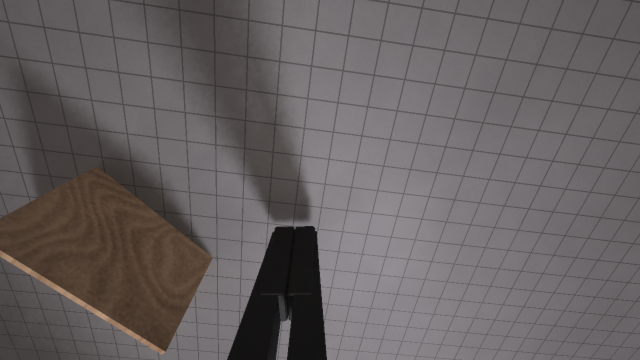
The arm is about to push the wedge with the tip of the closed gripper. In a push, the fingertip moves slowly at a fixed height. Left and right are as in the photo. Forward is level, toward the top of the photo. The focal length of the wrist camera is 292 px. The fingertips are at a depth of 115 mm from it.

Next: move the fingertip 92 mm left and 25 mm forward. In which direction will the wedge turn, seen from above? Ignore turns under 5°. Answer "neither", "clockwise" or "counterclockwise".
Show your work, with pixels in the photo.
The push goes from [295, 237] to [34, 179].
In the photo, it goes mostly left.
The center of mass is at [117, 256]. Projected to the push's height, it's at [128, 245].
The push's line passes above the center of mass.
Pushing left, above the center of mass, turns it counterclockwise.
Answer: counterclockwise

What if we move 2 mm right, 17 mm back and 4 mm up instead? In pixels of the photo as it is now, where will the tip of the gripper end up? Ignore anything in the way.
[300, 278]

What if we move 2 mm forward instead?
[295, 233]
